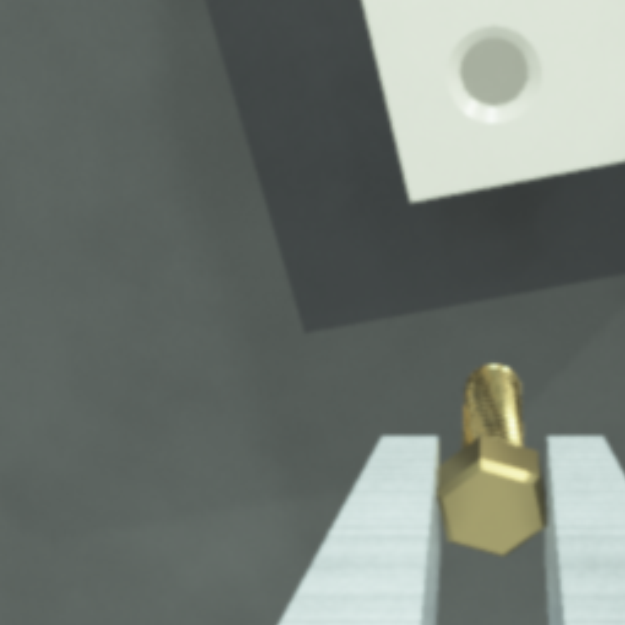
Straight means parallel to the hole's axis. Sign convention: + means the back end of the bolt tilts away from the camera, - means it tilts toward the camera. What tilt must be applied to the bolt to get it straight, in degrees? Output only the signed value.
-2
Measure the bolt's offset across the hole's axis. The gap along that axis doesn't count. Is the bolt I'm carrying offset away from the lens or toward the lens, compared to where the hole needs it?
It's offset away from the lens.
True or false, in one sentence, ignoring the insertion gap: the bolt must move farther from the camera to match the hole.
False, it must not move farther from the camera.
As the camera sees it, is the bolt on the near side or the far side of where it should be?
the far side
